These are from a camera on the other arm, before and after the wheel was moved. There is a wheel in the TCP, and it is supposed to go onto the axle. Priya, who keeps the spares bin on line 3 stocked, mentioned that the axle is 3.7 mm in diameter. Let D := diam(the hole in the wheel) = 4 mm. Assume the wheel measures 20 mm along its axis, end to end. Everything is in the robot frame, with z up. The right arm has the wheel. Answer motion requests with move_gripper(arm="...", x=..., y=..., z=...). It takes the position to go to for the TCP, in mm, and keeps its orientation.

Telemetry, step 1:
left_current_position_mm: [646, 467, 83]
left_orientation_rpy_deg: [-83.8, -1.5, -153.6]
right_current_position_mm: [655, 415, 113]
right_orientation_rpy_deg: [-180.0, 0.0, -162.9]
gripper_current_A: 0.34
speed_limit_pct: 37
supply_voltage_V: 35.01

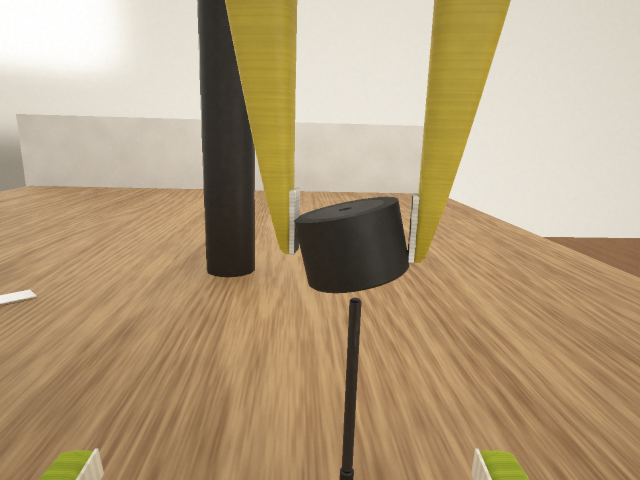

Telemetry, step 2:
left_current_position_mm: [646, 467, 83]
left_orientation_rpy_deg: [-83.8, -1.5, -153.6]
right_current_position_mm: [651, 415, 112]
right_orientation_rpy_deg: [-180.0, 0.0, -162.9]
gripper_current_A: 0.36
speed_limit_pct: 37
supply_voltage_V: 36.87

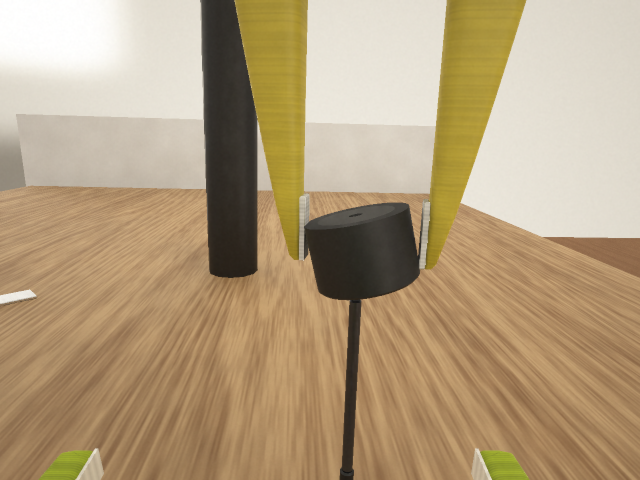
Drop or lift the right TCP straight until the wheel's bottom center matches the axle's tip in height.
move_gripper(arm="right", x=651, y=415, z=106)
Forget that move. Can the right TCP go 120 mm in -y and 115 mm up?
move_gripper(arm="right", x=651, y=295, z=227)
